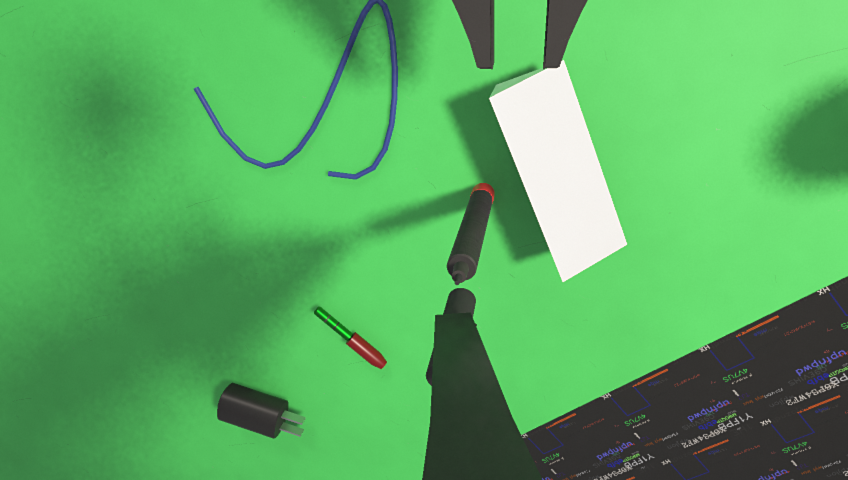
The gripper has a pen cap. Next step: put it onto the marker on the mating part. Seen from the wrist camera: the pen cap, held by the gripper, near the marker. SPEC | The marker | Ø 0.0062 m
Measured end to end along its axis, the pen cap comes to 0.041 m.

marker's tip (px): (456, 283)
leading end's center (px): (462, 299)
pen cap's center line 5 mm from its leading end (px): (460, 307)
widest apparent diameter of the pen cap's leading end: 28 px
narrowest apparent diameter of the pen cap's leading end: 23 px
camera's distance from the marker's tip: 19.2 cm
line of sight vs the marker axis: 31°
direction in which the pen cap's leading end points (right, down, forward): [0.20, -0.45, 0.87]
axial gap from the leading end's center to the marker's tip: 11 mm
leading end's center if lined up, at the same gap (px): (452, 298)
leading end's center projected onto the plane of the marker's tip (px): (465, 284)
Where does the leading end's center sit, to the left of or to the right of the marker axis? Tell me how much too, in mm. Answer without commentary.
3 mm right
